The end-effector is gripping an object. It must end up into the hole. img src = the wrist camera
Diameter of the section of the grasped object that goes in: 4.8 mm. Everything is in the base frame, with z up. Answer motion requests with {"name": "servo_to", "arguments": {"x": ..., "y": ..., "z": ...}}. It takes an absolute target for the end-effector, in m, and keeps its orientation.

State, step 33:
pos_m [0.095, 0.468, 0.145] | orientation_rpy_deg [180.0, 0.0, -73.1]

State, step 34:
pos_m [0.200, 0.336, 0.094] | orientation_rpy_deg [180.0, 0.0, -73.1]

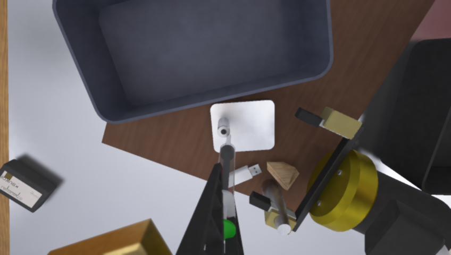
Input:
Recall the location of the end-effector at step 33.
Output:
[0.095, 0.468, 0.145]
